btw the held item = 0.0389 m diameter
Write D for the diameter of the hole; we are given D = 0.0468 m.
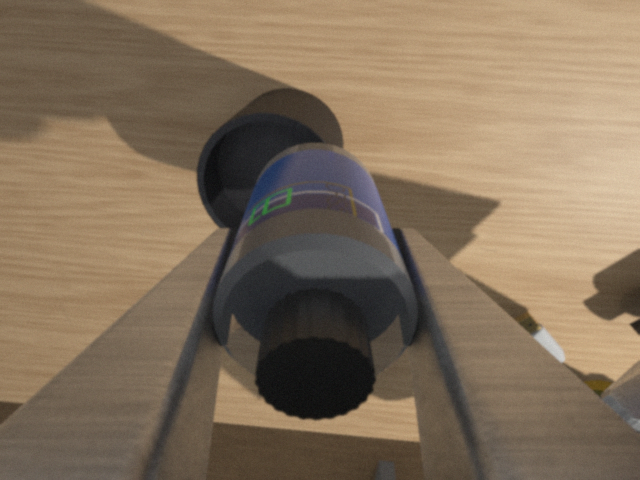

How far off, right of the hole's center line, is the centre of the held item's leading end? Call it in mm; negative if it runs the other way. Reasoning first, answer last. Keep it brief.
Leading end at (315, 201), hole at (268, 188)
Gap along the axis ≈ 13.0 mm
Pushed straight in, it lands at (317, 186)
Its miss has a component of 46.0 px right
Scale that way ≈ 2.86 px/mm
Offset = 46.0 / 2.86 = 16.1 mm
=> 16.1
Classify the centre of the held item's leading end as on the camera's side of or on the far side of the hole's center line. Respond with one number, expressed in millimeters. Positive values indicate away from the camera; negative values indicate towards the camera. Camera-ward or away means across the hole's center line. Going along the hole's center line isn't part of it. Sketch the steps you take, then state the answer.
Leading end at (315, 201), hole at (268, 188)
Gap along the axis ≈ 13.0 mm
Pushed straight in, it lands at (317, 186)
Its miss has a component of 18.1 px towards the camera
Scale that way ≈ 2.64 px/mm
Offset = 18.1 / 2.64 = 6.9 mm
=> -6.9
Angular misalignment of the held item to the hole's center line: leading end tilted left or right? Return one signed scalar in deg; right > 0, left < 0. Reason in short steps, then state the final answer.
Leading end at (315, 201)
50 mm back along its center line: (315, 298)
If it were straight, that would be at (298, 296)
The difference has a component of 16.5 px right
At about 4.76 px/mm, that's 16.5 / 4.76 = 3.5 mm
Its rear end leans asin(3.5 / 50) = 4° that way, so its leading end points left
=> -4
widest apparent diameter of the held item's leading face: 109 px
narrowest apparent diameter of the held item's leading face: 100 px
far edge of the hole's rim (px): (252, 242)
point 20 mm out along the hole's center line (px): (257, 212)
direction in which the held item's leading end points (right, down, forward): [0.00, -0.50, 0.87]
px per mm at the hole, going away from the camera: 2.6
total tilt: 4°
